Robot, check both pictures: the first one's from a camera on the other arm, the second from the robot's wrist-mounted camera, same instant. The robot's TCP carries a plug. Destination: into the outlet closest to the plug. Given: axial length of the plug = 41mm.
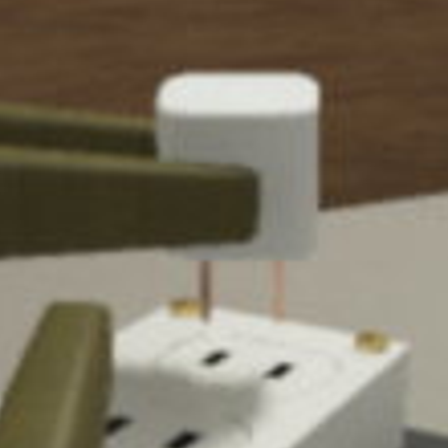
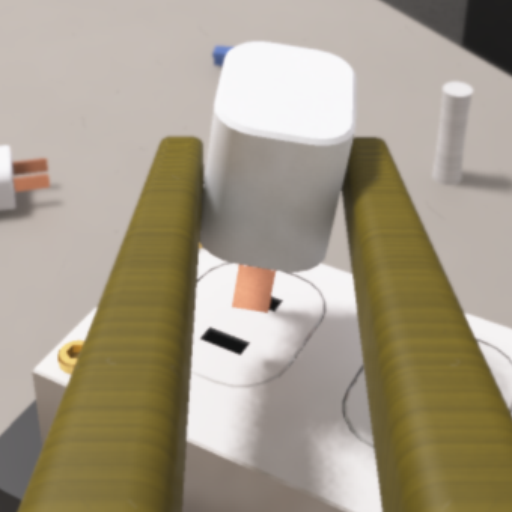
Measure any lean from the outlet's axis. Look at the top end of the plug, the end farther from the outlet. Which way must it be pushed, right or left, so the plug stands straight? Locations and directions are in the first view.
Right

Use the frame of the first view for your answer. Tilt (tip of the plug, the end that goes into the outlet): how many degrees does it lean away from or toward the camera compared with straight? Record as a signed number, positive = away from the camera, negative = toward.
7°

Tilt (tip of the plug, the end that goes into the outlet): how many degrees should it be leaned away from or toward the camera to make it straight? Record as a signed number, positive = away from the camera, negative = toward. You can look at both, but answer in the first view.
-7°

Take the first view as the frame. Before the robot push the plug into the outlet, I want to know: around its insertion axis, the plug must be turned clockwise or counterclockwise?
Clockwise

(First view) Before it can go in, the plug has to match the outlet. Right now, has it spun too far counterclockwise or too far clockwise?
counterclockwise

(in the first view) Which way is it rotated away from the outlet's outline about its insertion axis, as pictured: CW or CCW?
CCW

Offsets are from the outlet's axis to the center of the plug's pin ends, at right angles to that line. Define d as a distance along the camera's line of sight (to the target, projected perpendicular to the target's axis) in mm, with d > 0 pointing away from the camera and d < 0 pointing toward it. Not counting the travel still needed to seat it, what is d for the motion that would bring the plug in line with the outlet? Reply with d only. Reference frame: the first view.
1.9

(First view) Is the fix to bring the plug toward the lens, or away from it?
Away from the lens, 1.9 mm.

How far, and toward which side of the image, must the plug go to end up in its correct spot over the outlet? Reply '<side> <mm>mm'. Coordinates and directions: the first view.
right 1.0mm

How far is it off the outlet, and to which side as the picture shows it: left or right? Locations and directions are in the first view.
1.0 mm to the left

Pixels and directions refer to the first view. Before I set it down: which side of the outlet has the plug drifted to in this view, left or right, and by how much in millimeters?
Left, 1.0 millimeters

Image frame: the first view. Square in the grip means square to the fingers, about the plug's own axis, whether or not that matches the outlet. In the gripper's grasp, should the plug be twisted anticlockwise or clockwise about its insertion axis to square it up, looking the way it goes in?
Anticlockwise
